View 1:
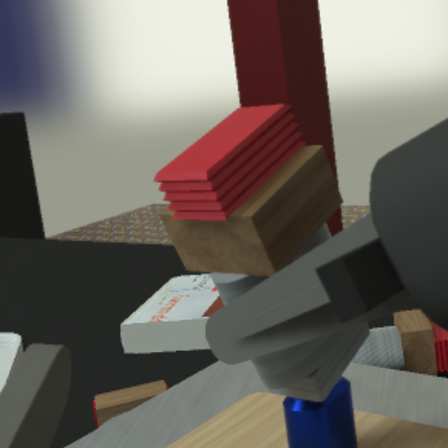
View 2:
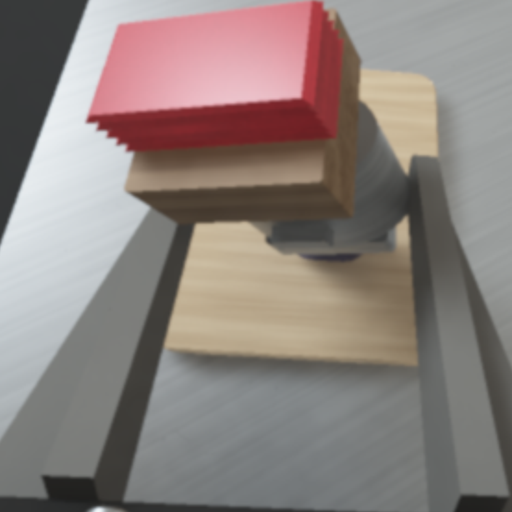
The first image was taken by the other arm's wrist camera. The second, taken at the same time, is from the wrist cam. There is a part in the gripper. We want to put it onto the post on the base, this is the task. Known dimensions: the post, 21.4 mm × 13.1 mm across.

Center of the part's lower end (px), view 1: (320, 361)
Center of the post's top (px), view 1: (316, 385)
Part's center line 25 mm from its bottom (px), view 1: (288, 286)
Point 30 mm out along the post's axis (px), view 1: (303, 276)
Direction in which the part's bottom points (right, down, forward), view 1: [0.30, 0.86, 0.42]
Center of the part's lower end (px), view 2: (338, 211)
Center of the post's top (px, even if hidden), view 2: (333, 211)
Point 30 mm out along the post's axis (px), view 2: (343, 167)
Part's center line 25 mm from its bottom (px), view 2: (302, 170)
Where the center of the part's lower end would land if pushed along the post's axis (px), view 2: (336, 219)
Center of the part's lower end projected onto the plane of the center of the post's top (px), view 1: (323, 385)
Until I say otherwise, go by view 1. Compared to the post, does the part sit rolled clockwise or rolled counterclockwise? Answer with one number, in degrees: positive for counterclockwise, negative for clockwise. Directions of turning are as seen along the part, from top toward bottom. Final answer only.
0
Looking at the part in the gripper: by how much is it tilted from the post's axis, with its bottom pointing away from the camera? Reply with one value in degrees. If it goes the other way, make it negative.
15
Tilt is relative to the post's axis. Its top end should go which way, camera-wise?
Away from the camera.
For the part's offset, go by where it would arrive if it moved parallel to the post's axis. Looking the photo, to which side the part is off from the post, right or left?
Right
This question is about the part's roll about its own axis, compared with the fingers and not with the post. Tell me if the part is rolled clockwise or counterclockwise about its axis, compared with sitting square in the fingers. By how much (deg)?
0°
